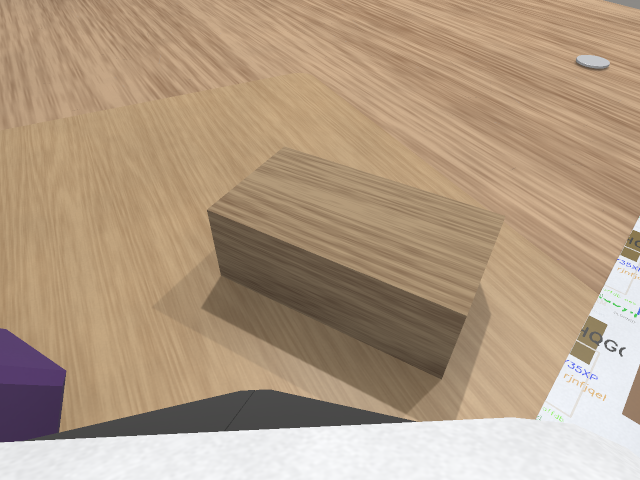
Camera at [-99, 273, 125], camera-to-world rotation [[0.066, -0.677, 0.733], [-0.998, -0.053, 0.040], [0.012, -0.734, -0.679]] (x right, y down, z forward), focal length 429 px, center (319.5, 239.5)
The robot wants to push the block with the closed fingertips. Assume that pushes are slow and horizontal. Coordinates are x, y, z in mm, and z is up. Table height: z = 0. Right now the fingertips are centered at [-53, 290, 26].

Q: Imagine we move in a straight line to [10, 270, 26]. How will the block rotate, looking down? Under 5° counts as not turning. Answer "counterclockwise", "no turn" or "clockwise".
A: no turn

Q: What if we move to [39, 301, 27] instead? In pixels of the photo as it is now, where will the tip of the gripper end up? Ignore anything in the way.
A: [267, 182]

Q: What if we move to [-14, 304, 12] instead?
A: [239, 313]

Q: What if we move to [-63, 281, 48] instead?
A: [283, 409]

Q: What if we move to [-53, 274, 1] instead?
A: [319, 455]
